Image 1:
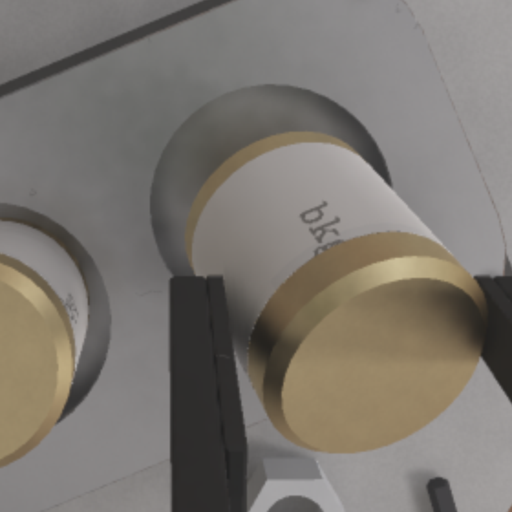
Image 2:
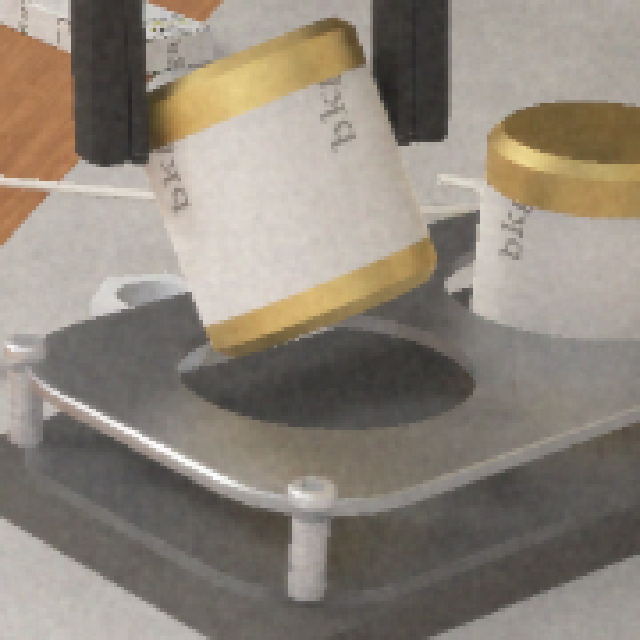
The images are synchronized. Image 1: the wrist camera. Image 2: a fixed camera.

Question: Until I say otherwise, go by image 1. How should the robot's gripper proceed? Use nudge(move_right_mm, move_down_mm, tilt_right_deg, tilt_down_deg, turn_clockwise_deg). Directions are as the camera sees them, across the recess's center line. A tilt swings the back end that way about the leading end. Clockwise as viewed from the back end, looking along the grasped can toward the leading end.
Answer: nudge(0.0, 0.0, -16, -24, 0)
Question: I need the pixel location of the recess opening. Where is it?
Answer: (271, 206)
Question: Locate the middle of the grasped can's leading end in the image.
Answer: (276, 214)
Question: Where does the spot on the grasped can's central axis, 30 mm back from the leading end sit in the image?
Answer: (355, 325)
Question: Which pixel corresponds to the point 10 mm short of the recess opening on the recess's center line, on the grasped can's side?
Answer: (278, 215)
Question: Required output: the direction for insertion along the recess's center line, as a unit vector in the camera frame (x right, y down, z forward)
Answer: [0.00, -0.02, 1.00]
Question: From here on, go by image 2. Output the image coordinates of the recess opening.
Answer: (326, 368)
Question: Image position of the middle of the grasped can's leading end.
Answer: (329, 317)
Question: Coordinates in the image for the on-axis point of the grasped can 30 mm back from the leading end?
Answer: (256, 121)
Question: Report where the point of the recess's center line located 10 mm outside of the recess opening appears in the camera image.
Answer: (330, 304)
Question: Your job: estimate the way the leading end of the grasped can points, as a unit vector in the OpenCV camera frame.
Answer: [0.37, 0.90, 0.22]
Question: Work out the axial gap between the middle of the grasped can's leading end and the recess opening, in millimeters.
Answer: 7.9 mm
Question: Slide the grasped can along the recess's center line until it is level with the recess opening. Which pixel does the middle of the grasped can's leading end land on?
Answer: (326, 367)
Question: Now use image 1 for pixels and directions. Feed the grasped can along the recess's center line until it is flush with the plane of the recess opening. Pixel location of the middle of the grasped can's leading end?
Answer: (271, 206)
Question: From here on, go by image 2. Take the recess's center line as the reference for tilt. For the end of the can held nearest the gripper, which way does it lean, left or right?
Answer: left
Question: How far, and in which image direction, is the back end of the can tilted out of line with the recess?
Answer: 24.4° to the left
